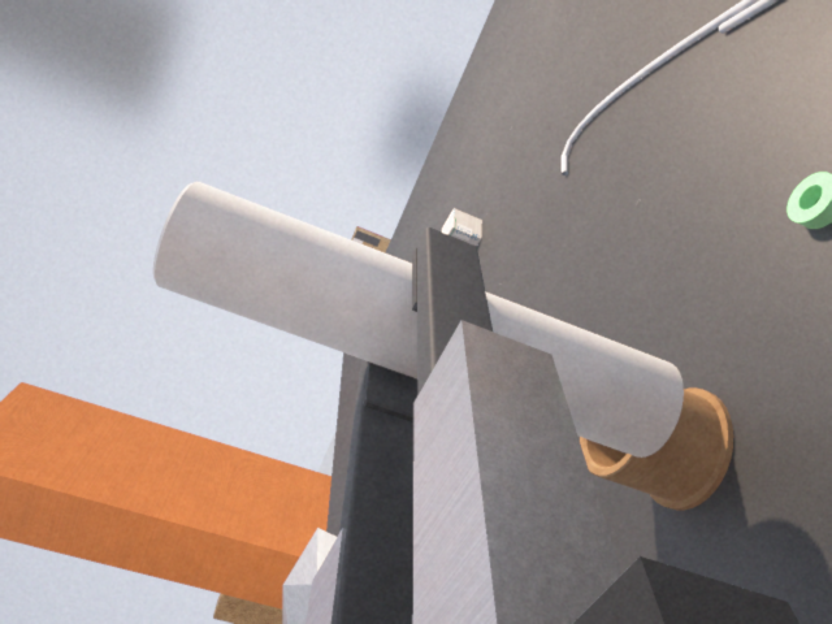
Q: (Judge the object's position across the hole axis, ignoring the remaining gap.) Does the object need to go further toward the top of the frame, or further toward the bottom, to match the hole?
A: Further toward the bottom
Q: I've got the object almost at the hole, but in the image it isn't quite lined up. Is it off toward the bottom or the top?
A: top
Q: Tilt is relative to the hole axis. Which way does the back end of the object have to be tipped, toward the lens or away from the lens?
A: Toward the lens
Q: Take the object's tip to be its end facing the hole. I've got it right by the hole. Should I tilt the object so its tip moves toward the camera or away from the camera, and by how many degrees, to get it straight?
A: Tip away from the camera, 4°
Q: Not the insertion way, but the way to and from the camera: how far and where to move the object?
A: 19.6 mm farther from the camera
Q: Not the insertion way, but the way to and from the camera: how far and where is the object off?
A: 19.6 mm too close to the camera
